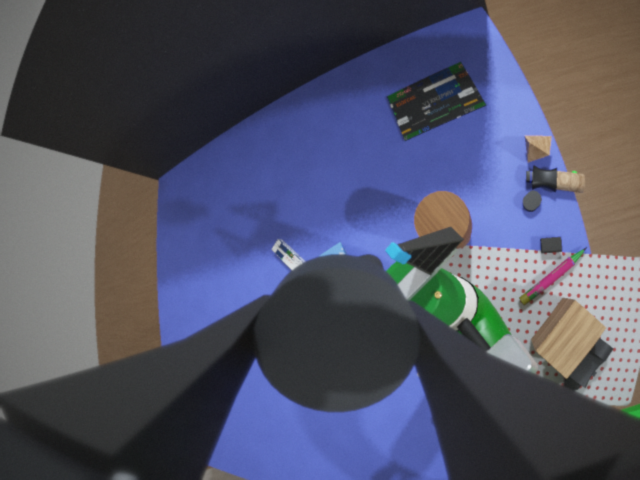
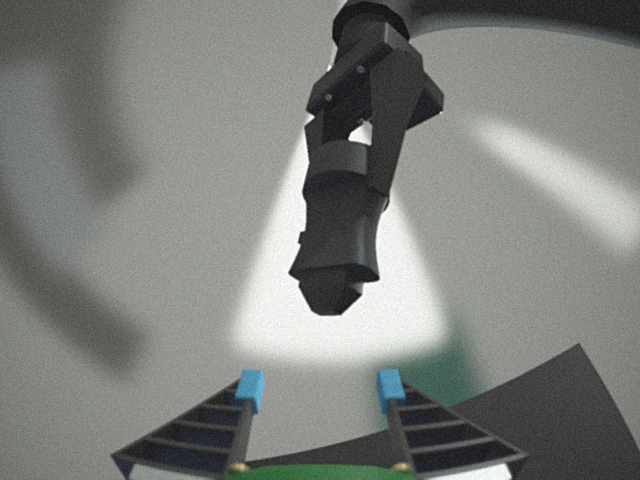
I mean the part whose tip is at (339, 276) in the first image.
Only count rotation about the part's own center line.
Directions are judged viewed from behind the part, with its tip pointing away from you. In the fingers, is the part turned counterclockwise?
Yes
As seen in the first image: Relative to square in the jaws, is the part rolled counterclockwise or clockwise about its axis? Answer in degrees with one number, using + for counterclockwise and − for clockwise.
17.9
